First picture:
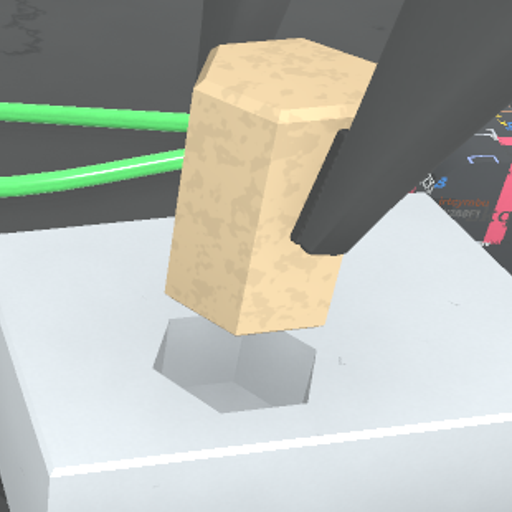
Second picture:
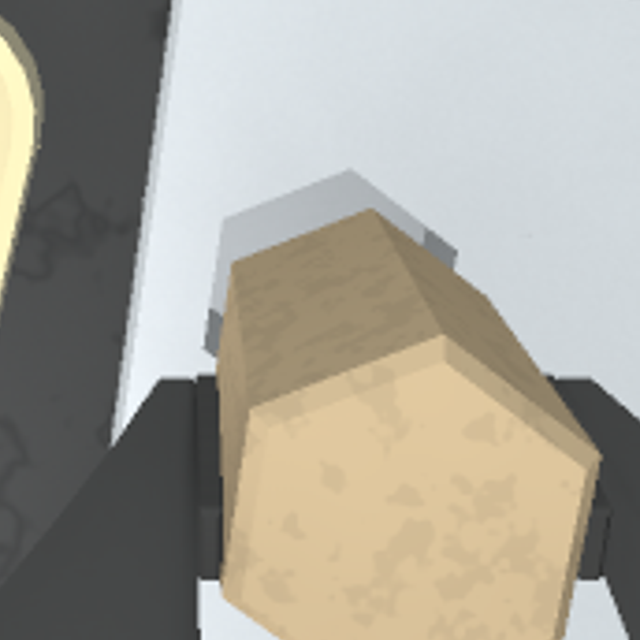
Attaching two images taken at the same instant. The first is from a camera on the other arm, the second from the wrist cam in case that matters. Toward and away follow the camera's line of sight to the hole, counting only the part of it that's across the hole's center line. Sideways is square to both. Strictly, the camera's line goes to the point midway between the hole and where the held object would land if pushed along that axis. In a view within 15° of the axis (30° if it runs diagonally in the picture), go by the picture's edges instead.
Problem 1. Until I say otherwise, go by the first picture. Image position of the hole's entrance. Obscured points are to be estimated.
(235,358)

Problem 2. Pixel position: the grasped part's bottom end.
(247,290)

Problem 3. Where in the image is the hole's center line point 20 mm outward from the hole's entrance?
(256,256)

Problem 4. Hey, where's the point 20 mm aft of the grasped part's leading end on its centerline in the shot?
(271,176)

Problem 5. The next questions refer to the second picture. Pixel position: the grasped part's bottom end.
(346,345)

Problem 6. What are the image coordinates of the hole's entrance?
(329,300)

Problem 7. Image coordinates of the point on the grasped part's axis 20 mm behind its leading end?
(377,435)

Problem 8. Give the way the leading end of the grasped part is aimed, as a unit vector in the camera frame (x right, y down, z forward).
[0.00, -0.16, 0.99]

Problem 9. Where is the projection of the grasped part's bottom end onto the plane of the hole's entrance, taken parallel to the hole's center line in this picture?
(330,298)

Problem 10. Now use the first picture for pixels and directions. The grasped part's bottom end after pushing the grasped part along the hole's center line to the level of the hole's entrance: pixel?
(234,359)
